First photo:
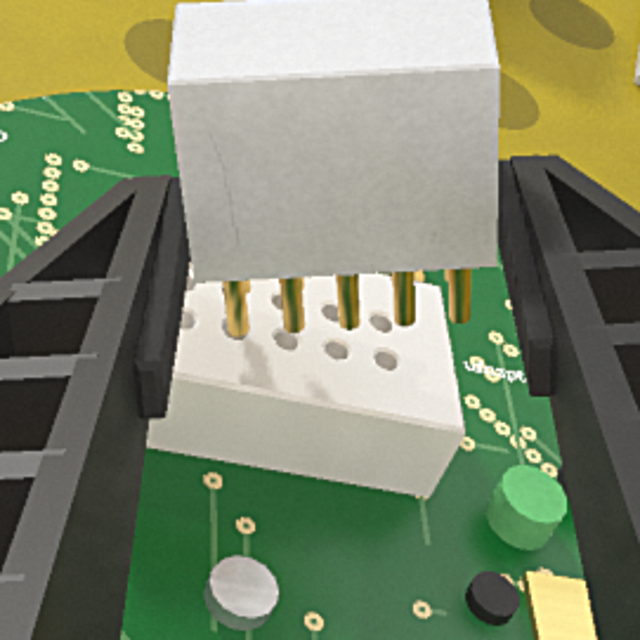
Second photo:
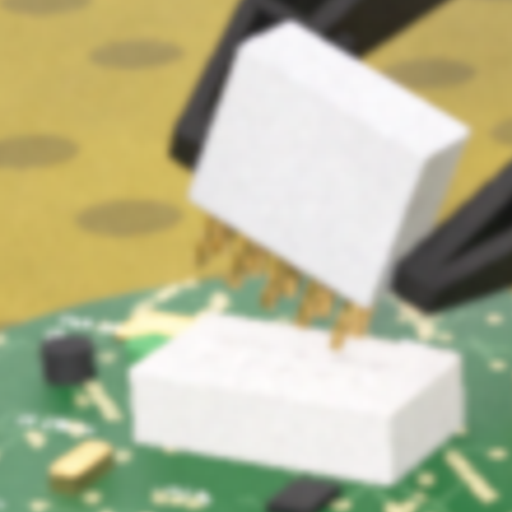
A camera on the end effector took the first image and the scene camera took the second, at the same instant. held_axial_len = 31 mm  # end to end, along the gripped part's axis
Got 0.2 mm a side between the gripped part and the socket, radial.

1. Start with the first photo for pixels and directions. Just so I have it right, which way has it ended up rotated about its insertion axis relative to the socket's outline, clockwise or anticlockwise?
Clockwise
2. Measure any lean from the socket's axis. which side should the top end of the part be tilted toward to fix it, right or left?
right
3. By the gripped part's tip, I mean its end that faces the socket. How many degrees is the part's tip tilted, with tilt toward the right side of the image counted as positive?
21°
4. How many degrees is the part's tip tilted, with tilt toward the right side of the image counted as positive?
21°
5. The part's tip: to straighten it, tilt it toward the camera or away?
Toward, by 10°.
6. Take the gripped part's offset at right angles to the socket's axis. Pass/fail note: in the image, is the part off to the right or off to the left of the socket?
Off to the right
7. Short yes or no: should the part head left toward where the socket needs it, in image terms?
Yes
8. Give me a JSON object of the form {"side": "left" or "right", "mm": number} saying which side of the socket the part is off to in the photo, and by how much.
{"side": "right", "mm": 4.7}
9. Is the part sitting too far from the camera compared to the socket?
No
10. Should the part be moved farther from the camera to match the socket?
Yes
